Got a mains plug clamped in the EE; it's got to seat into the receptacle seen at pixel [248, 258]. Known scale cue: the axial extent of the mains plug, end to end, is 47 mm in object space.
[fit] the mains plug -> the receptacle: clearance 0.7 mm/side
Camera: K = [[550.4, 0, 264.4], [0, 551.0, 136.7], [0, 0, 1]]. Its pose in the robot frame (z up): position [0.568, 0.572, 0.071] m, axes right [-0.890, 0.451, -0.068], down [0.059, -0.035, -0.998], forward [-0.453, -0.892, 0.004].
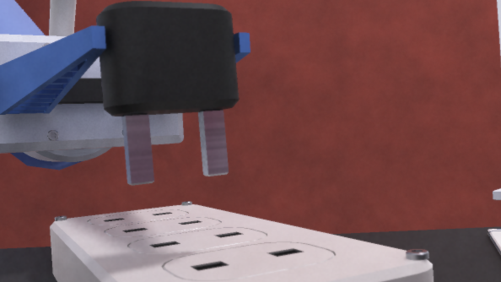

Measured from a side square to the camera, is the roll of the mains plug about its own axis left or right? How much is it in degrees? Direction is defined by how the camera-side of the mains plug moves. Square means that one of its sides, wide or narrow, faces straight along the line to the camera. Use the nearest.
Right, 19°
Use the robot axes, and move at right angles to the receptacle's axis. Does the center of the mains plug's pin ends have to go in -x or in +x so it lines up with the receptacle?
-x
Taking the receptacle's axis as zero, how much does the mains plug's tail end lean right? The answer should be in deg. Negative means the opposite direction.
-1
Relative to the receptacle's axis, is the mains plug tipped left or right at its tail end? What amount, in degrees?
Left, 1°
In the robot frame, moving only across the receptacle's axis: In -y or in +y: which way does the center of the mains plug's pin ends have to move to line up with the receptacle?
+y
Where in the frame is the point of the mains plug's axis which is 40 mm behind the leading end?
(167, 36)
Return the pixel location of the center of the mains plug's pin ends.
(179, 179)
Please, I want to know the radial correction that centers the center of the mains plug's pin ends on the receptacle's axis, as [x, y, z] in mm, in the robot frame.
[-12.0, 16.5, 0.0]
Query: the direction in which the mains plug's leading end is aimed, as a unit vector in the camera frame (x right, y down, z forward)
[0.08, 1.00, 0.00]
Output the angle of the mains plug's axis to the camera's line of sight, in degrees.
86°
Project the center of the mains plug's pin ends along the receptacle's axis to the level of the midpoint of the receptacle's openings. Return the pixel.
(185, 256)
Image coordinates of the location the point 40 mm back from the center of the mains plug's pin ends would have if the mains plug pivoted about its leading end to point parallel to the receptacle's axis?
(170, 36)
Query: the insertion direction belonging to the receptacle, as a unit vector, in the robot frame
[0.00, 0.00, -1.00]
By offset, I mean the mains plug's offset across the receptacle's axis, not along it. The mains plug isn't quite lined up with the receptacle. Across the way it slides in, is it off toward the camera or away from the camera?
away
